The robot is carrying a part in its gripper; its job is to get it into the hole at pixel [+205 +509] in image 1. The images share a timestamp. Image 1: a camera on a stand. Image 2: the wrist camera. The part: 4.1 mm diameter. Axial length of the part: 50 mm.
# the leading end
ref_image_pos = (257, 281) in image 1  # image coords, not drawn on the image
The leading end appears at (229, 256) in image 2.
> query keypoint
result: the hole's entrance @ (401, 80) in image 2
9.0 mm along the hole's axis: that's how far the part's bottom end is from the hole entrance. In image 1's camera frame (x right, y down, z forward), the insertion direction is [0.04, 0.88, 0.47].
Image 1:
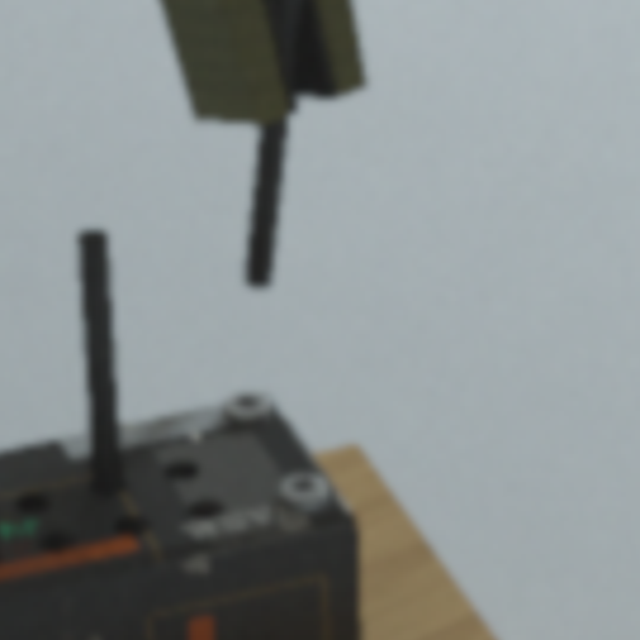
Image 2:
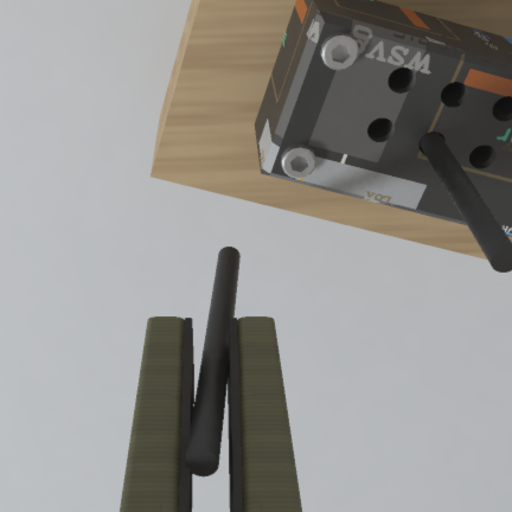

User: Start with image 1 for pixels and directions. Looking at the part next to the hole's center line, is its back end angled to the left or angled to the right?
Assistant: right
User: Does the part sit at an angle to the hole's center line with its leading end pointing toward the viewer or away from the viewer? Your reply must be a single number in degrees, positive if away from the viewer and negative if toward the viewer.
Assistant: 1
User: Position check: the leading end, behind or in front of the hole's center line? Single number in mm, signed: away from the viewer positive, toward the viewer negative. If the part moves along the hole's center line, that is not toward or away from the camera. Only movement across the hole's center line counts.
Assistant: 42.9
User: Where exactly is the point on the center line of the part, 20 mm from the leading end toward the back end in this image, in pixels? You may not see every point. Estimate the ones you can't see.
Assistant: (271, 154)
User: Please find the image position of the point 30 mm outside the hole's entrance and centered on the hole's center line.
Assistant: (196, 307)
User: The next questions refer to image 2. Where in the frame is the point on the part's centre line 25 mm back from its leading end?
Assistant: (218, 337)
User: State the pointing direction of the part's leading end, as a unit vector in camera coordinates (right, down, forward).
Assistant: [0.09, -0.34, 0.94]
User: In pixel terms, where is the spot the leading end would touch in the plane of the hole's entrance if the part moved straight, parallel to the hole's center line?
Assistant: (228, 229)
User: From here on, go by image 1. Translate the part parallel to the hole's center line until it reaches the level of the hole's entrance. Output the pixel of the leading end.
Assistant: (259, 338)
